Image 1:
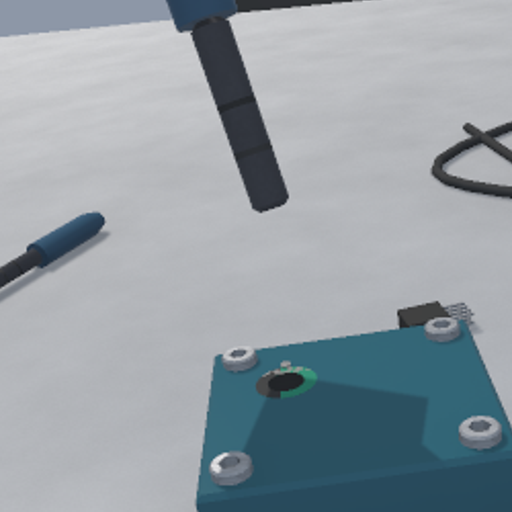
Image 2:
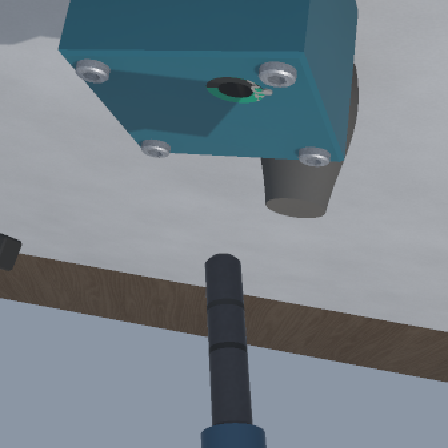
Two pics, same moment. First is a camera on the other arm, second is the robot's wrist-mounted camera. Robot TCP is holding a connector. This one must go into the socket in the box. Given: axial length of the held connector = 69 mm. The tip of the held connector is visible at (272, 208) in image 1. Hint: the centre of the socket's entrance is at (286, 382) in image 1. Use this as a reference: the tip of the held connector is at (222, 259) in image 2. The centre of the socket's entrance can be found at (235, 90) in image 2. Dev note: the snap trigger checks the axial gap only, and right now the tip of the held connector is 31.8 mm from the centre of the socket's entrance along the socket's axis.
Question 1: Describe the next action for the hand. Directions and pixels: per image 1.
Tilt the connector's tail end 9.3° right and 15.1° closer to the camera, pivoting on its tip. Shift the connector 3.0 mm left and 1.3 mm closer to the camera. Then slide it straight in.

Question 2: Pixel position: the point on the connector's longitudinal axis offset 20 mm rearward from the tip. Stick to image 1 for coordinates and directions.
(230, 85)

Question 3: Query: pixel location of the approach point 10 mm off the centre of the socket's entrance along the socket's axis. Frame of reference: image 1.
(277, 332)

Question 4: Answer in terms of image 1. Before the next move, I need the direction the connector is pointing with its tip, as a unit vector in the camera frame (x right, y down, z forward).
[0.31, 0.91, 0.27]

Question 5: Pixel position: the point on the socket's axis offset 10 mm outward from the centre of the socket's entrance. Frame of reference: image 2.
(227, 138)

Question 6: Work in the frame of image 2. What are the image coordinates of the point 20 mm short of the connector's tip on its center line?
(229, 370)

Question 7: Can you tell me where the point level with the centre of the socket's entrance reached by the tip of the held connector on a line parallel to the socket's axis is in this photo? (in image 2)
(246, 97)

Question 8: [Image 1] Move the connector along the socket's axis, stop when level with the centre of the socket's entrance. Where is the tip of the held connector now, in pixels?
(302, 375)
